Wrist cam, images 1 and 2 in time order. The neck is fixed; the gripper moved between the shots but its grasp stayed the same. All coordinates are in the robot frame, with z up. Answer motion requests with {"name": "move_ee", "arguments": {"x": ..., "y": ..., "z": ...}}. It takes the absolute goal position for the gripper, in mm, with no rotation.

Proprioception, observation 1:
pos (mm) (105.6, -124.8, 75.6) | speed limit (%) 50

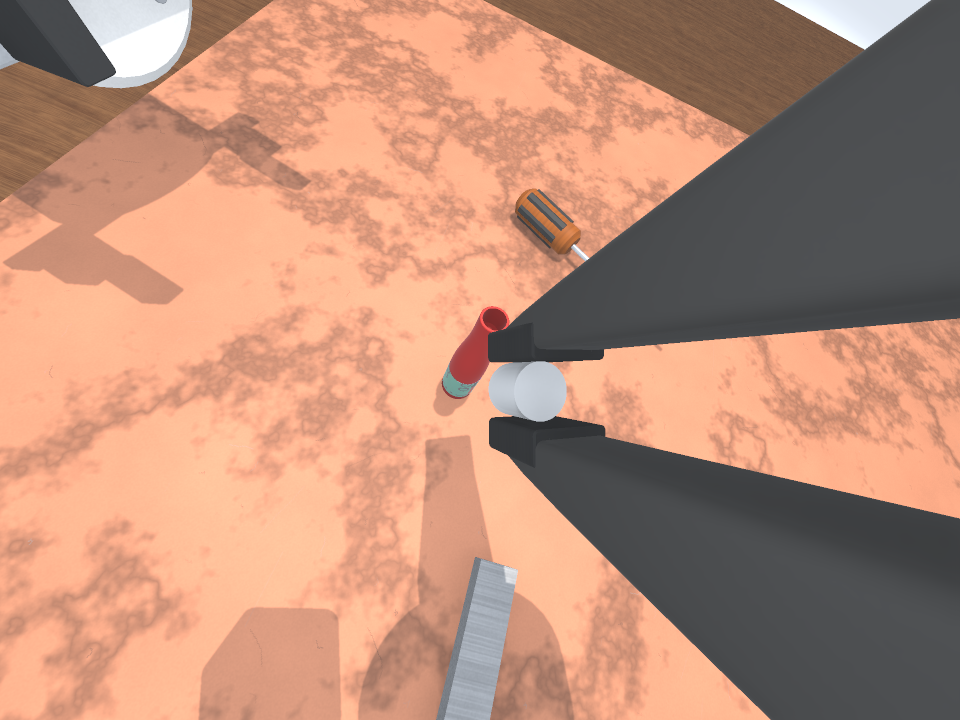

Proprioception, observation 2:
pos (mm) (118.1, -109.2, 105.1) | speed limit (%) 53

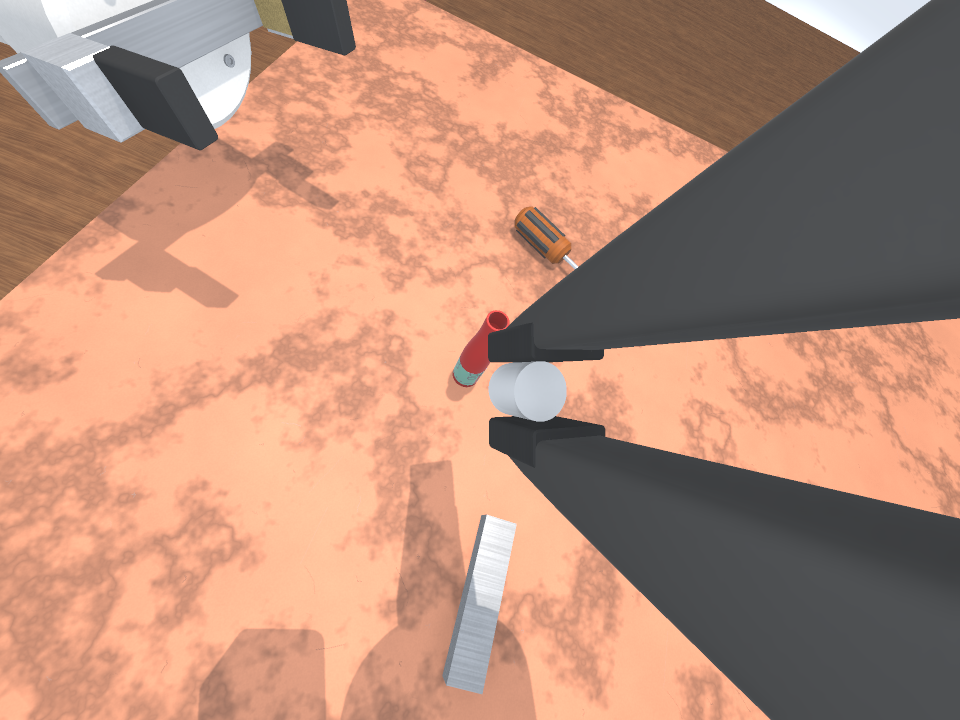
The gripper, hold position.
{"name": "move_ee", "arguments": {"x": 118.1, "y": -109.2, "z": 105.1}}

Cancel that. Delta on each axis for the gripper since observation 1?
(12.5, 15.6, 29.5)

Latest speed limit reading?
53%
